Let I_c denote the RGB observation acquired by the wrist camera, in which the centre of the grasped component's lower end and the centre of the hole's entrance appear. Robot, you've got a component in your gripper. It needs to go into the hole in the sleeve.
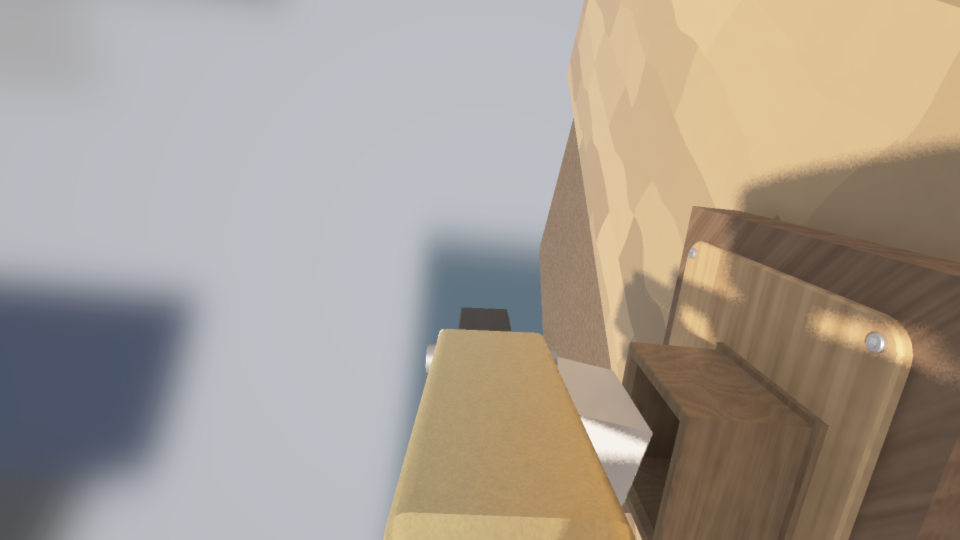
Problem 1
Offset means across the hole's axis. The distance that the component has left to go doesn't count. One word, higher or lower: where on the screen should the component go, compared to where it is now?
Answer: higher
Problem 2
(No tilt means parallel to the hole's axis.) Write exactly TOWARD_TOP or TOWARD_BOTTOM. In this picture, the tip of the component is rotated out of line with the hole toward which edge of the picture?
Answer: TOWARD_BOTTOM
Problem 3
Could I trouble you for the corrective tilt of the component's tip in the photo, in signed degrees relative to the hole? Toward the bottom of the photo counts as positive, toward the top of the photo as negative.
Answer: -7°
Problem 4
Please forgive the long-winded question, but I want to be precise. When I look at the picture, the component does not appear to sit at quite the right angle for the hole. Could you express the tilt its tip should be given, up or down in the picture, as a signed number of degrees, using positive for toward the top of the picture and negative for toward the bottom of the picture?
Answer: +7°
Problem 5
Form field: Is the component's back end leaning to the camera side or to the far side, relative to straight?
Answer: The back end leans 6° to the camera side.
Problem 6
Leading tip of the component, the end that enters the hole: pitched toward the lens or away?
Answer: Away
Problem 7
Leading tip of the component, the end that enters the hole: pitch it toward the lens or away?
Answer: Toward the lens
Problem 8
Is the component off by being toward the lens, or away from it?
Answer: Toward the lens, 3.4 mm.
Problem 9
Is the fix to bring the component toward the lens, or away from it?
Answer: Away from the lens, 3.4 mm.
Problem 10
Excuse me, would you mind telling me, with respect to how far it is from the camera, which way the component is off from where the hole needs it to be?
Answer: Too near the camera
